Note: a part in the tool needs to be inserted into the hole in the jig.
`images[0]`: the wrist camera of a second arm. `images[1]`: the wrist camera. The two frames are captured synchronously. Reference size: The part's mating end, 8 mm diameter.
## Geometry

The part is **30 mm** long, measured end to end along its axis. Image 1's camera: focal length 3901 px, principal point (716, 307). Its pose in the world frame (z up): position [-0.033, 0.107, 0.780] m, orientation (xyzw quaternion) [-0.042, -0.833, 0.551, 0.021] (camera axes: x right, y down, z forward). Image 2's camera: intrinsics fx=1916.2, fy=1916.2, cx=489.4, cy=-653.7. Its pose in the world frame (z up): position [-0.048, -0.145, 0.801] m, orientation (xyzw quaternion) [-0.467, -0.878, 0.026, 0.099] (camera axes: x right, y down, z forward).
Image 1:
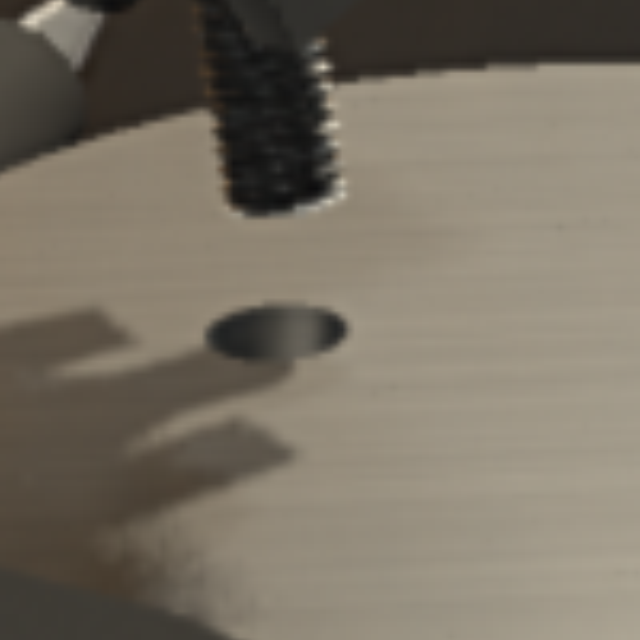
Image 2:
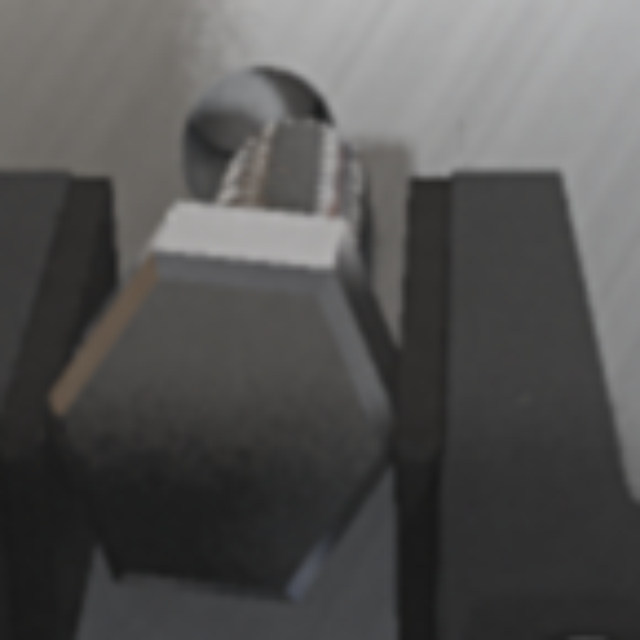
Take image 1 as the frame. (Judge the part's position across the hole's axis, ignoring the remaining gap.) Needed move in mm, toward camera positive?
-1 mm
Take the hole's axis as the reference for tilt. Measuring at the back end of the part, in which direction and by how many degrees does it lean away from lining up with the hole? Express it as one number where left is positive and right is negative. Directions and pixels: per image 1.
+5°
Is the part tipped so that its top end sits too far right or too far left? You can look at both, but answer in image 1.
left
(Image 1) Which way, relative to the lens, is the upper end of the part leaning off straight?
Away from the lens
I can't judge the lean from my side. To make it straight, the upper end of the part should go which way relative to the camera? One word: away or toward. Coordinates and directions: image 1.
toward
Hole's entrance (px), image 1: (276, 332)
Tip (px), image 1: (285, 201)
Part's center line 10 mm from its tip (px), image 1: (261, 47)
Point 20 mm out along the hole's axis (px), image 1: (258, 37)
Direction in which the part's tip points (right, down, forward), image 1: [0.12, 0.95, 0.29]
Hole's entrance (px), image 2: (259, 147)
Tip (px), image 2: (298, 191)
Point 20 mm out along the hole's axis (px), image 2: (272, 257)
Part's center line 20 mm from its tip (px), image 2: (253, 331)
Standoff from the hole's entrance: 10 mm
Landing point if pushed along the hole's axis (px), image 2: (290, 144)
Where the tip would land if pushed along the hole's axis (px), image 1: (293, 340)
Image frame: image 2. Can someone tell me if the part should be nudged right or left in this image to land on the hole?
It should be nudged left.
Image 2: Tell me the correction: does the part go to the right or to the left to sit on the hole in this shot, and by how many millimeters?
To the left, 2 millimeters
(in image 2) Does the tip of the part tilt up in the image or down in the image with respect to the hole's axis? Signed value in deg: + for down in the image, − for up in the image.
-1
